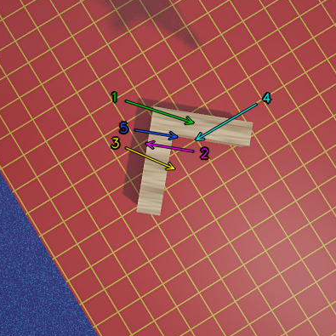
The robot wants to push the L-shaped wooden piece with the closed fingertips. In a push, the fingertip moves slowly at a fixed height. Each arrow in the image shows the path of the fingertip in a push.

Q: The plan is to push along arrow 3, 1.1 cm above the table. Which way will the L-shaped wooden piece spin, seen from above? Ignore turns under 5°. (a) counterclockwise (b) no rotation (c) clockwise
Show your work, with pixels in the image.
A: The push goes from (126, 147) to (174, 168).
In the image, it goes mostly right.
The center of mass is at (179, 147).
The push's line passes below the center of mass.
Pushing right, below the center of mass, turns it counterclockwise.
Answer: a
